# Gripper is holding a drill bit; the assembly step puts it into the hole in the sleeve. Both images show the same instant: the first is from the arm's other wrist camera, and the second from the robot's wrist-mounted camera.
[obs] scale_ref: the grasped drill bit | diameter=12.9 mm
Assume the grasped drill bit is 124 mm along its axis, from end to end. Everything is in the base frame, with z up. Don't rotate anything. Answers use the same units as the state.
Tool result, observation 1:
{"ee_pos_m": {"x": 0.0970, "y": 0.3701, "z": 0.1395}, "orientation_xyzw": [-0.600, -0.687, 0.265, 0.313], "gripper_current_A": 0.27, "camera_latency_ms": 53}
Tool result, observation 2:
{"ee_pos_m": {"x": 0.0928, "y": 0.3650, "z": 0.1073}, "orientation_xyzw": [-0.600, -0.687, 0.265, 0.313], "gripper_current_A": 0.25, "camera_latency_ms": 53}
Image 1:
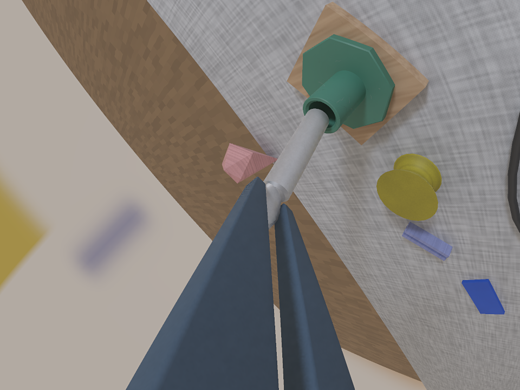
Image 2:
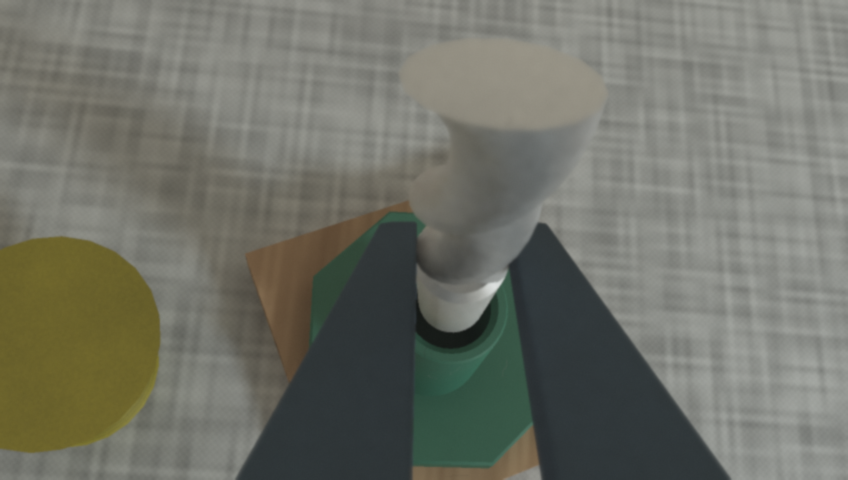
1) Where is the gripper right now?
{"x": 0.0928, "y": 0.3650, "z": 0.1073}

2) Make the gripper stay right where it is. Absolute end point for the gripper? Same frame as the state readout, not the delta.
{"x": 0.0928, "y": 0.3650, "z": 0.1073}
